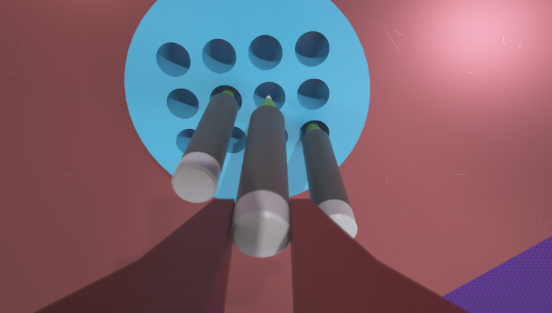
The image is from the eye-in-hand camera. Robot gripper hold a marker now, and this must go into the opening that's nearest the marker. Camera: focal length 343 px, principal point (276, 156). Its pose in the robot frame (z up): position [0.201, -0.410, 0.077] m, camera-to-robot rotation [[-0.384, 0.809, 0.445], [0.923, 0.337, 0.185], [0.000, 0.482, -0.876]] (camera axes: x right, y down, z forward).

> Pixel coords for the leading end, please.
(268, 96)
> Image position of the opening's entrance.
(269, 97)
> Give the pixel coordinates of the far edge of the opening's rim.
(268, 112)
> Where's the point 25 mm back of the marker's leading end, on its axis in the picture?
(267, 115)
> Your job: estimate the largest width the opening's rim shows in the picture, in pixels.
32
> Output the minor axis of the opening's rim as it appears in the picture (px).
31
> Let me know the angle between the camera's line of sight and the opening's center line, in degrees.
19
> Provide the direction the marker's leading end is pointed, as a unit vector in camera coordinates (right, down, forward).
[0.00, -0.48, 0.88]
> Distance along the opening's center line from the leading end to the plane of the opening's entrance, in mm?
6.7 mm
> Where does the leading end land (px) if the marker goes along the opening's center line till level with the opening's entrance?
(268, 92)
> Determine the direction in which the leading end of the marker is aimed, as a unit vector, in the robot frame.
[0.00, 0.00, -1.00]
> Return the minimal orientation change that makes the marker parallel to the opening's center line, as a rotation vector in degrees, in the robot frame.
[0, 0, 0]
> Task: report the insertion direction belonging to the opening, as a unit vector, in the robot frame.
[0.00, 0.00, -1.00]
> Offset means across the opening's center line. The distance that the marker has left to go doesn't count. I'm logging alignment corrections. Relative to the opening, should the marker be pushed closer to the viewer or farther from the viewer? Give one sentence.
It should be pushed farther from the viewer.
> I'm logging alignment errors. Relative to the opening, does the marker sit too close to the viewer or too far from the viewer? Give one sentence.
It sits too close to the viewer.
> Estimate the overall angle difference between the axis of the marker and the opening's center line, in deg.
0
